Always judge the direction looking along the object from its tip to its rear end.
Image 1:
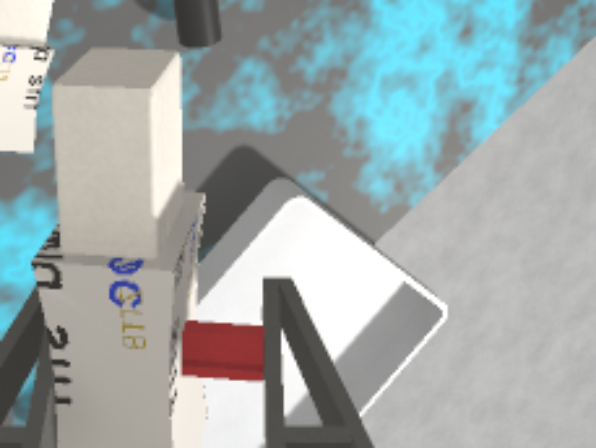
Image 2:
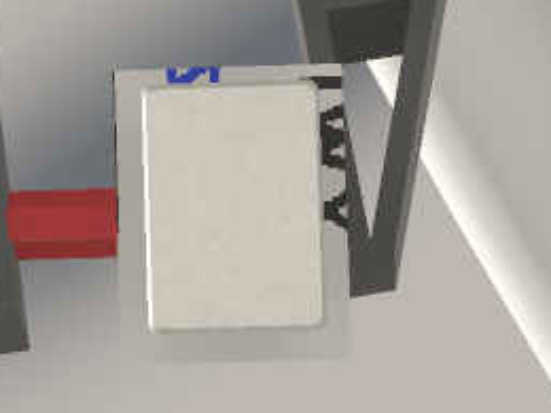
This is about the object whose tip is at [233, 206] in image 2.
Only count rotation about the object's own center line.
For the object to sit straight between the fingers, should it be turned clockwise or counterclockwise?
Counterclockwise
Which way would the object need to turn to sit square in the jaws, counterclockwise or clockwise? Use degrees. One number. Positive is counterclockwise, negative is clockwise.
8
